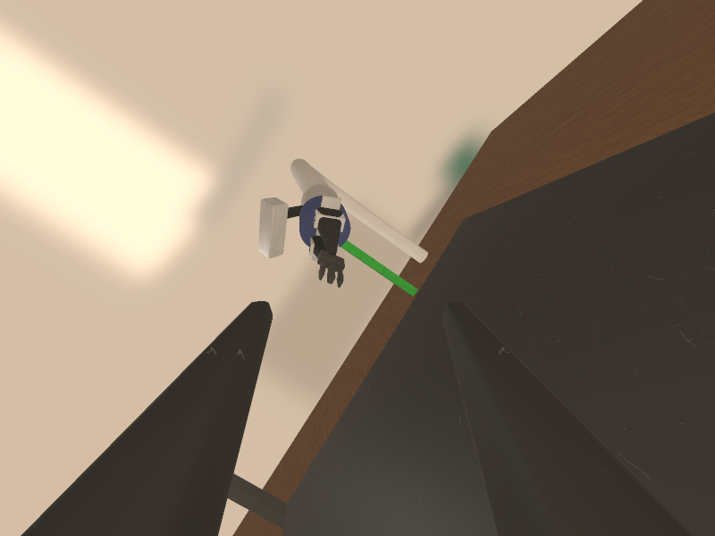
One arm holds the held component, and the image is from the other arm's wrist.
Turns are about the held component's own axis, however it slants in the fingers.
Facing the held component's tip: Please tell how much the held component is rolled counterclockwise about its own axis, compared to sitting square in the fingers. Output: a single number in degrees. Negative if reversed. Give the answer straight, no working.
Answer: -15
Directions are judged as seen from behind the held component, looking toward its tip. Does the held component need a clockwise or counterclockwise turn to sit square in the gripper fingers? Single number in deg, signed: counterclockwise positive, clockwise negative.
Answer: -15
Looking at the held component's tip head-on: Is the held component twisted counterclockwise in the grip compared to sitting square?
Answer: no
